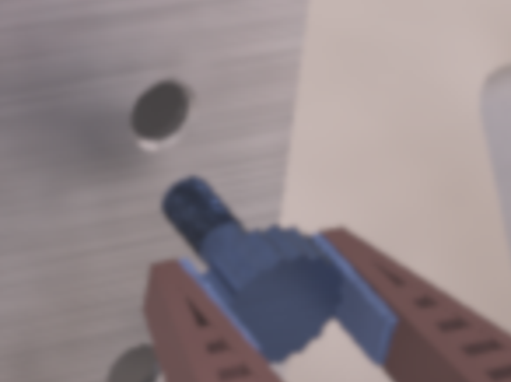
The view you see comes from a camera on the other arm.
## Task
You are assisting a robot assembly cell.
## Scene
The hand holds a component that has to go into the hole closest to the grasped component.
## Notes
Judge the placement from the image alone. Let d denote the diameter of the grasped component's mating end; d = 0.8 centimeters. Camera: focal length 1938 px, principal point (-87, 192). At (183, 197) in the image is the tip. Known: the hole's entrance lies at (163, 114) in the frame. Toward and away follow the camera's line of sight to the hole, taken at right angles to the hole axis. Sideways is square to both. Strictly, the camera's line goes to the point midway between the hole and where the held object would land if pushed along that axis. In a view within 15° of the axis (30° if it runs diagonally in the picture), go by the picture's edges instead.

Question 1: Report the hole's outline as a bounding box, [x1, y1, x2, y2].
[134, 84, 192, 144]
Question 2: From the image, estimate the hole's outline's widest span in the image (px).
66
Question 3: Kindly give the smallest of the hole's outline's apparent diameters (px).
51
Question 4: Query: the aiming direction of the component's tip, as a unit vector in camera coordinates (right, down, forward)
[-0.37, -0.56, 0.74]
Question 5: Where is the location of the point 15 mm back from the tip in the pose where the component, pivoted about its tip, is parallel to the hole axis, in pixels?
(238, 246)
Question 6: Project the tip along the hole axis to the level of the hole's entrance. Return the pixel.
(157, 172)
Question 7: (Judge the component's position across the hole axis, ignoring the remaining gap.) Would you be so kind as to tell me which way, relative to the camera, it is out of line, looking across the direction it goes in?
Away from the camera
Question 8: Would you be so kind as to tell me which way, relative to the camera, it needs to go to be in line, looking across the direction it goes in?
Toward the camera
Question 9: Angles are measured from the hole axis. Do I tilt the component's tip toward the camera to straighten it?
No.
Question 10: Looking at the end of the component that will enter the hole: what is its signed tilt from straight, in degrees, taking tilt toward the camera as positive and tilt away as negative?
5°
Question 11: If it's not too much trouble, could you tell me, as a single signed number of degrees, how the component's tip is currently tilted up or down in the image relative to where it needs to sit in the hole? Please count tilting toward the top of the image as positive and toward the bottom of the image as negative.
+6°
